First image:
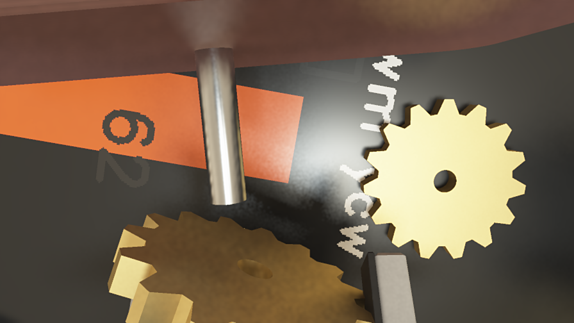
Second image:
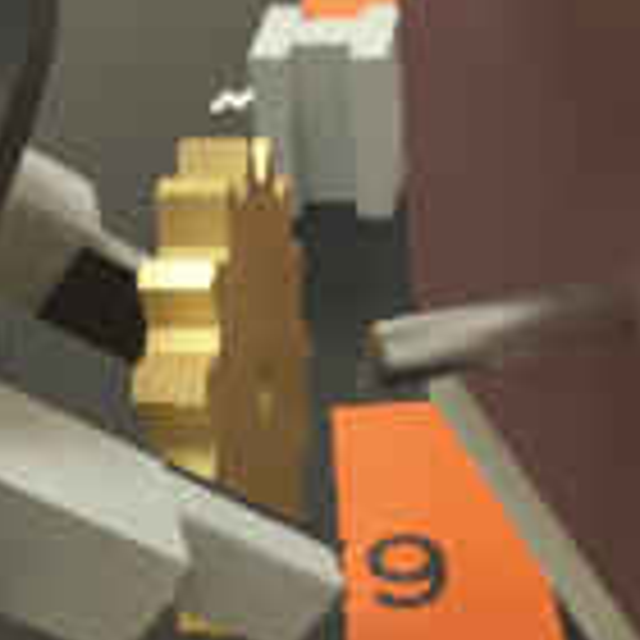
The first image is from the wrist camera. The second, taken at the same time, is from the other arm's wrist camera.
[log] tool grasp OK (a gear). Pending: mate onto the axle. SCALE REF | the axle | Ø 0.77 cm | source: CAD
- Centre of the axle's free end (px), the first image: (228, 200)
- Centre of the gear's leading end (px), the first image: (255, 268)
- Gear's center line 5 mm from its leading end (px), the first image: (247, 289)
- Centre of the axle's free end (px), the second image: (378, 356)
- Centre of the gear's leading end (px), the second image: (264, 388)
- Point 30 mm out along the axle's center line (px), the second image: (122, 410)
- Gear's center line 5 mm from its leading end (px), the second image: (220, 387)
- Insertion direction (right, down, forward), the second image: [0.95, -0.20, 0.22]
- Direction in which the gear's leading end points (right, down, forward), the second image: [0.99, 0.00, -0.16]
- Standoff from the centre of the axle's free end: 14.6 mm
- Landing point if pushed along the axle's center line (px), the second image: (389, 361)
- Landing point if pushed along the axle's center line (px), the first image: (248, 200)

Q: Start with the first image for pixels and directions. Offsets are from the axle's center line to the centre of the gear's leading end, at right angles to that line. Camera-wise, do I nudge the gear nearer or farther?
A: farther

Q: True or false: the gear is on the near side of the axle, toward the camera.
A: True

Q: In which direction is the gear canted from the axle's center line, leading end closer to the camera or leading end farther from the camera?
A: Closer

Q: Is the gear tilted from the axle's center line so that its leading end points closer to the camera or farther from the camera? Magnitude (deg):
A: 5° closer
